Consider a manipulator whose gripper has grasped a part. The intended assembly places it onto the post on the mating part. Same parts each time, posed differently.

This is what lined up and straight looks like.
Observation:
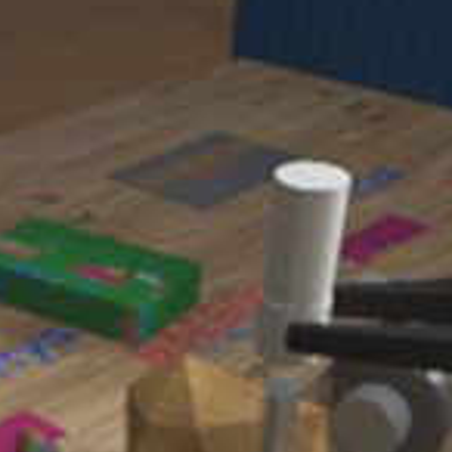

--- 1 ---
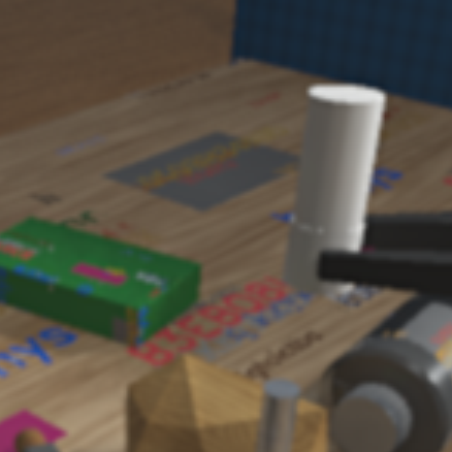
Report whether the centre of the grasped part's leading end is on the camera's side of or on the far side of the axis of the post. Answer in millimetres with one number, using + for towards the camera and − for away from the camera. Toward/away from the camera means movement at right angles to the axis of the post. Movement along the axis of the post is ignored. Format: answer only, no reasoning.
-7.2
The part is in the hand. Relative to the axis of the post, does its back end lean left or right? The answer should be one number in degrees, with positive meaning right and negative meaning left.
0.0

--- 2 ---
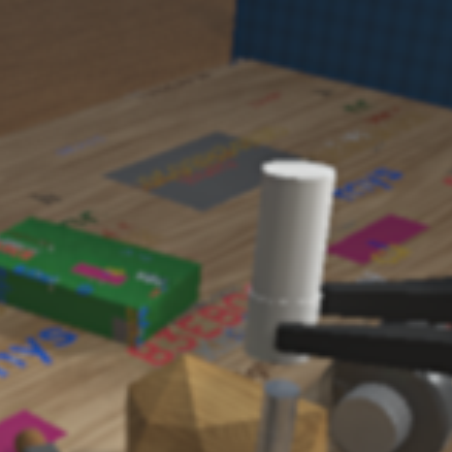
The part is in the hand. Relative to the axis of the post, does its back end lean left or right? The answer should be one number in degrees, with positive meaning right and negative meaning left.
-1.2

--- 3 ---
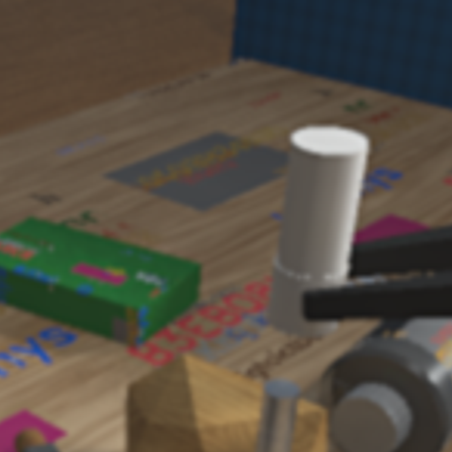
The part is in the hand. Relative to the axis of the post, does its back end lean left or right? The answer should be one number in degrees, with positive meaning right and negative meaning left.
0.1

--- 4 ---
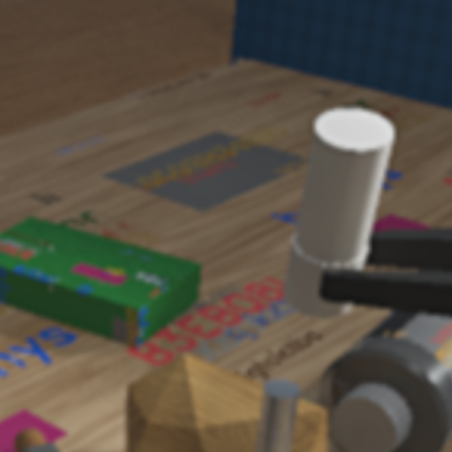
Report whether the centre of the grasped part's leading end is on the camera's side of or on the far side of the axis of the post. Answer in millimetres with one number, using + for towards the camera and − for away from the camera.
-2.9
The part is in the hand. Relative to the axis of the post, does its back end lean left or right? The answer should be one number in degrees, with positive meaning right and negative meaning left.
2.3

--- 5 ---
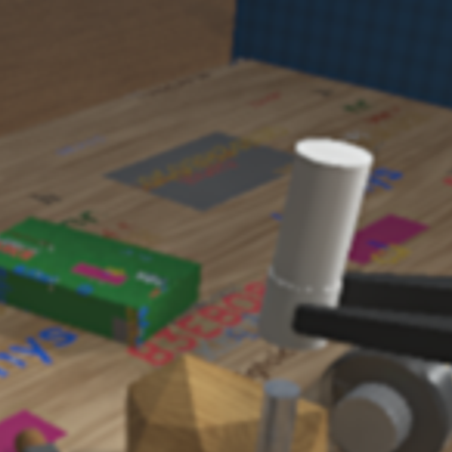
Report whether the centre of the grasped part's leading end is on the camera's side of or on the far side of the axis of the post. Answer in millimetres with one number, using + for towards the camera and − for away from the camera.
3.7
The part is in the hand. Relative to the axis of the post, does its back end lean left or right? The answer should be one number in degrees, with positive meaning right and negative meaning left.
4.5
